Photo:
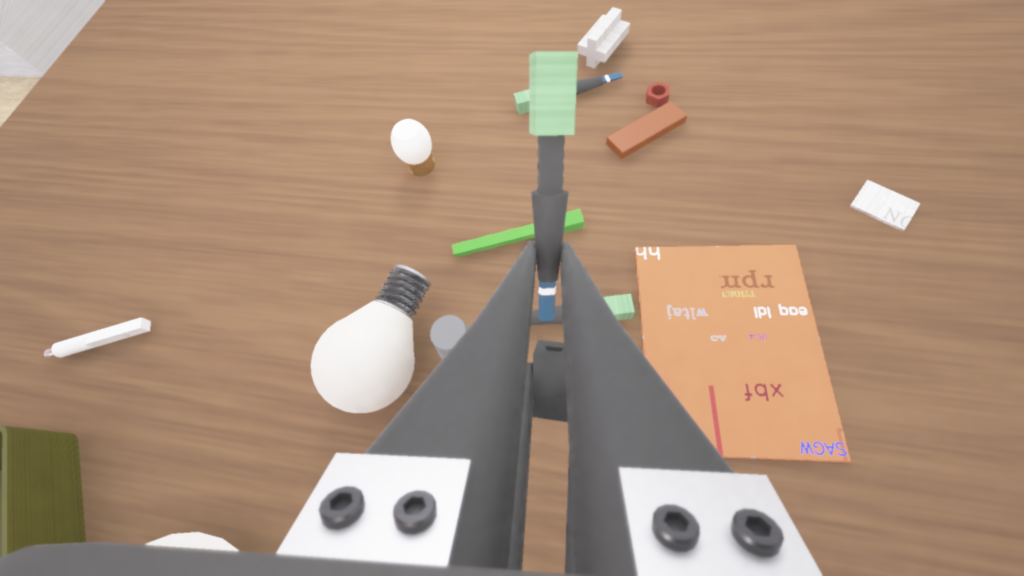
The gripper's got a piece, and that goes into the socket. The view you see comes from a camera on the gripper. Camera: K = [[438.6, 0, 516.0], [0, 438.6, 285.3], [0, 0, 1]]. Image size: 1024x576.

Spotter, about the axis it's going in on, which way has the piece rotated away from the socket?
Counterclockwise
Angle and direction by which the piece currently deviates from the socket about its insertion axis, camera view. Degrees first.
20° counterclockwise
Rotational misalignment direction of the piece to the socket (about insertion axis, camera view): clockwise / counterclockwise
counterclockwise
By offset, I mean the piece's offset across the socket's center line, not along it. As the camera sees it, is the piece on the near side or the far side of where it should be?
the far side
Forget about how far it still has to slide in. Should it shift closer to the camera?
Yes
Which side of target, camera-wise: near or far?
Far.
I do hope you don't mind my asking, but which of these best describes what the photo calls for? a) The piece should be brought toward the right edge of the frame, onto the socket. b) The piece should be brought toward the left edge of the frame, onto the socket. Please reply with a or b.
a
